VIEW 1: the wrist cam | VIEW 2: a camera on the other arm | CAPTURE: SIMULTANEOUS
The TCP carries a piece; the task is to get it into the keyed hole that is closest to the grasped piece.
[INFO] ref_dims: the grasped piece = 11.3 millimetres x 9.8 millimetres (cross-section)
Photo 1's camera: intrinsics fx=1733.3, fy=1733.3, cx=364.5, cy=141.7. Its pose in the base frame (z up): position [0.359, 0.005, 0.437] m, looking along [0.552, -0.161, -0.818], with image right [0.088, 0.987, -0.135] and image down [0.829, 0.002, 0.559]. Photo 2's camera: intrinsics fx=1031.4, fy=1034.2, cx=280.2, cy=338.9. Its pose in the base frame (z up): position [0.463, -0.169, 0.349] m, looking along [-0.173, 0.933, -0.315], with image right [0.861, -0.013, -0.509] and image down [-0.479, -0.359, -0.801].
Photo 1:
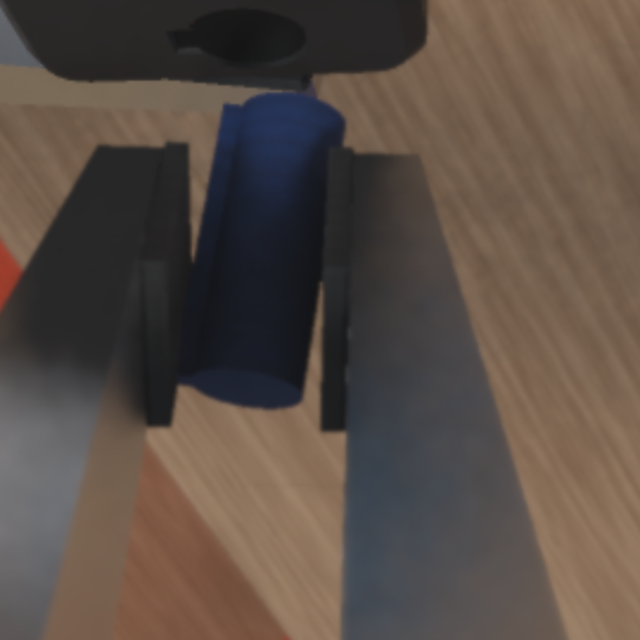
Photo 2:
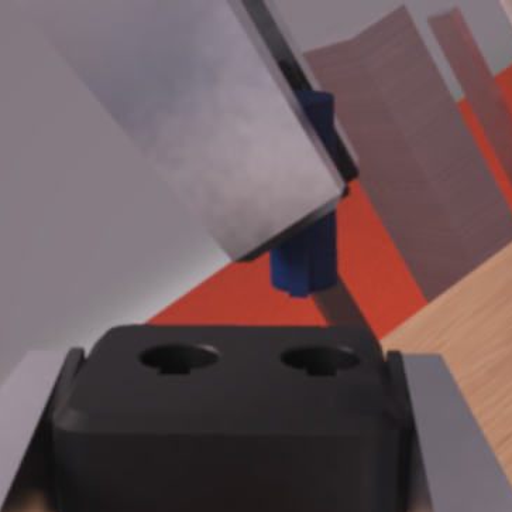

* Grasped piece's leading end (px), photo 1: [293, 118]
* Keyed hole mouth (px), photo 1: [247, 39]
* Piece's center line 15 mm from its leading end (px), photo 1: [267, 267]
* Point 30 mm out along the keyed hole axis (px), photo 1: [229, 338]
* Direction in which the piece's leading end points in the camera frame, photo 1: [0.13, -0.88, 0.45]
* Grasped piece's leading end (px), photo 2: [304, 281]
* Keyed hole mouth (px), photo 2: [321, 357]
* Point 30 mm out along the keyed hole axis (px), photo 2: [325, 144]
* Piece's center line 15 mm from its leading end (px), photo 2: [300, 179]
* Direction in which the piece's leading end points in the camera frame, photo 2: [0.04, 0.91, 0.41]
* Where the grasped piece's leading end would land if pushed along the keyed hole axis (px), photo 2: [303, 345]
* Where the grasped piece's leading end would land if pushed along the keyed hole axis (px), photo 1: [298, 24]
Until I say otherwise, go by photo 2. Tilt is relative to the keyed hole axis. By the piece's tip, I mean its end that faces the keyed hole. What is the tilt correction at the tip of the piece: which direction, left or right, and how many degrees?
Left, 3°
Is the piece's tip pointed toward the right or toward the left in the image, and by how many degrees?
Toward the right, 3°
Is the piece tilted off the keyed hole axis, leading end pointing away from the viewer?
Yes
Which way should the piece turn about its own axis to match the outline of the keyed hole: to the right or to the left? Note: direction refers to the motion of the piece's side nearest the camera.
Right
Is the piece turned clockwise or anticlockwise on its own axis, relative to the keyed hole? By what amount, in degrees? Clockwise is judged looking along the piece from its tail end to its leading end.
8 degrees clockwise
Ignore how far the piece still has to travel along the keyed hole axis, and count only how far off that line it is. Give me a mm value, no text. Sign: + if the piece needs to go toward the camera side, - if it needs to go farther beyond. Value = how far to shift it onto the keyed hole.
5.2
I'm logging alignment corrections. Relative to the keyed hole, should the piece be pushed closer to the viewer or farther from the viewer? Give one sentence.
It should be pushed closer to the viewer.
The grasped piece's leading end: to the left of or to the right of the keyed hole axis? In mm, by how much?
2.6 mm left
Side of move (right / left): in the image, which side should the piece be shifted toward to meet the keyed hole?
Right
